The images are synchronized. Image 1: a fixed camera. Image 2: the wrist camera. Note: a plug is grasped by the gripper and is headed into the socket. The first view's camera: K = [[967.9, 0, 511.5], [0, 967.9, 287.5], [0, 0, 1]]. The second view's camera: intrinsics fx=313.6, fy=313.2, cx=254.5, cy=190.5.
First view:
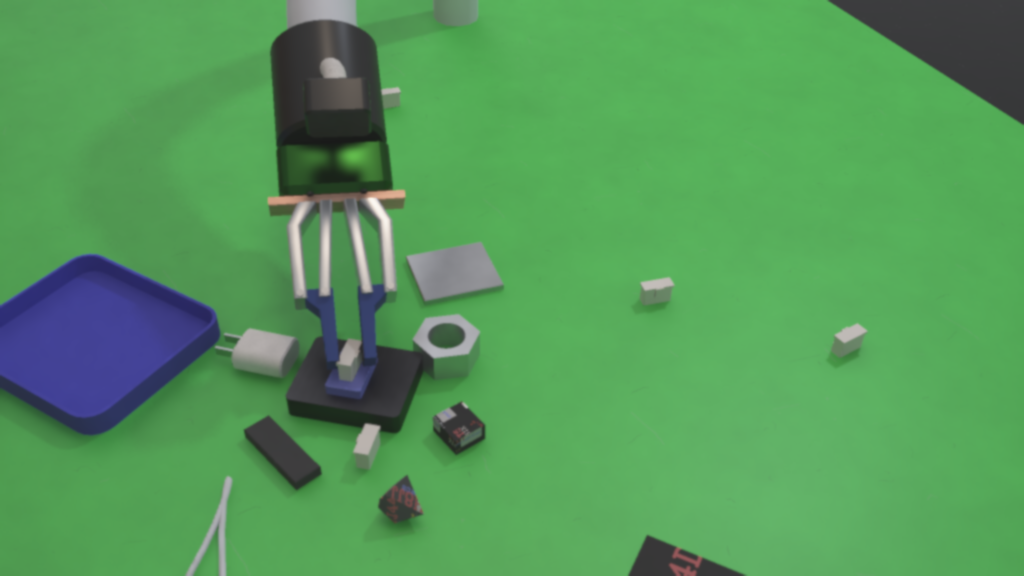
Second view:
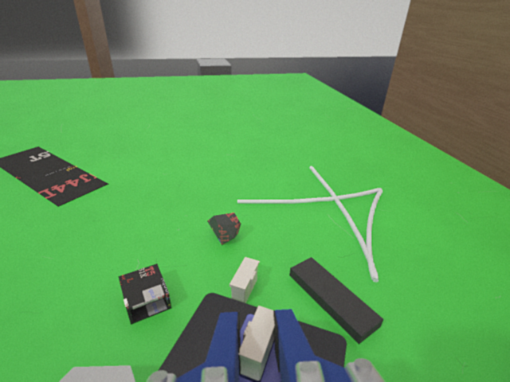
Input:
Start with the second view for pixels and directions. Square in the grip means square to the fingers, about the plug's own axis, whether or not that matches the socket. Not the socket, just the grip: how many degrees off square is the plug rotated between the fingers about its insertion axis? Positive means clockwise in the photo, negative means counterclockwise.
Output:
23°

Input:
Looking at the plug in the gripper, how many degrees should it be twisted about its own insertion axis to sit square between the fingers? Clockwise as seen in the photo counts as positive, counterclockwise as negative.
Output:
-23°

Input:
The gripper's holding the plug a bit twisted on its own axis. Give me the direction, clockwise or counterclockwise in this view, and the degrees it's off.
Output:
Clockwise, 23°

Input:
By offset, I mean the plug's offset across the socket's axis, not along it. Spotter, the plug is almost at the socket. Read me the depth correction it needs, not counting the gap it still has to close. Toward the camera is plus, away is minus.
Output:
+0.7 mm

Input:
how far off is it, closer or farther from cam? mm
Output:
farther, 0.7 mm
